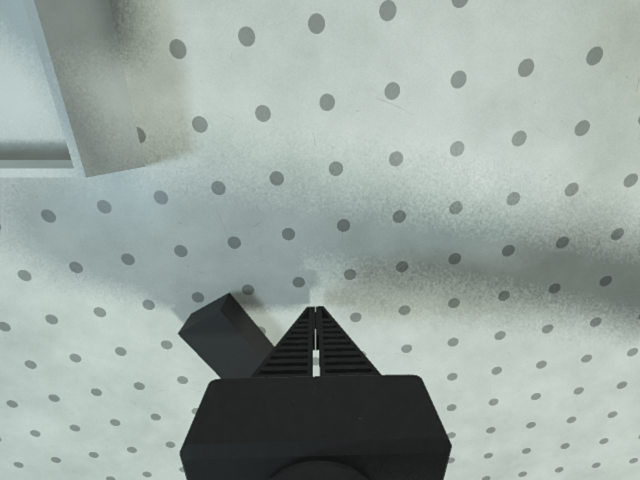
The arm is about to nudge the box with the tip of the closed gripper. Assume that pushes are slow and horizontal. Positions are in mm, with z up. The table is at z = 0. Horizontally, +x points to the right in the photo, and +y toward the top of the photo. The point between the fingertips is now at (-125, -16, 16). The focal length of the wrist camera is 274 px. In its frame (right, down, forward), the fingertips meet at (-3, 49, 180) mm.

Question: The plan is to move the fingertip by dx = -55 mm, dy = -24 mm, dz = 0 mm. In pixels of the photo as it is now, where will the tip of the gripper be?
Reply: (235, 344)

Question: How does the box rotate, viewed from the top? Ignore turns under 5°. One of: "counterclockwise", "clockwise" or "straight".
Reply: counterclockwise

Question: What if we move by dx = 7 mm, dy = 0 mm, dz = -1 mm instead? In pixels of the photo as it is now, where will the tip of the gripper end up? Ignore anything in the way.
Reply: (326, 312)
